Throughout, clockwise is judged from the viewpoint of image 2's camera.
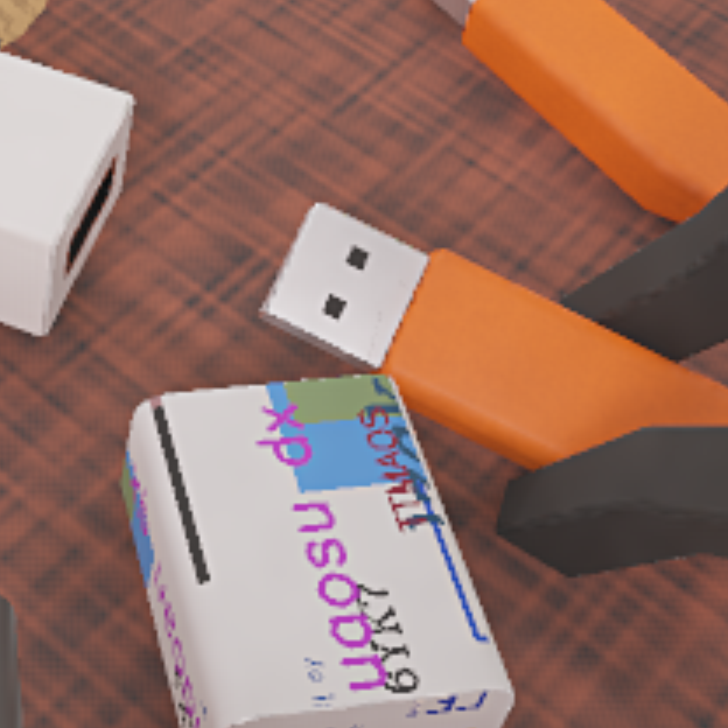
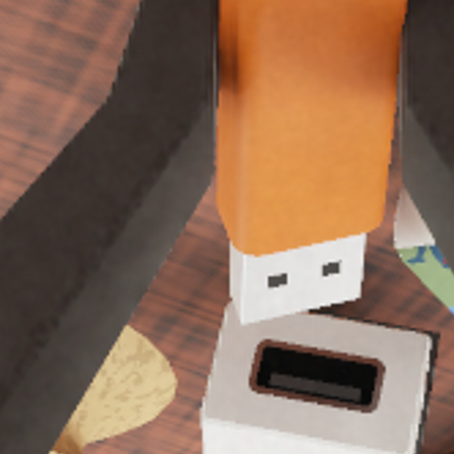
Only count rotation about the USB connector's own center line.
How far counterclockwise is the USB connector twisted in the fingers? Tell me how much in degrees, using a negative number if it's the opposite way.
+19
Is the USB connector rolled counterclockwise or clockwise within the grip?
counterclockwise
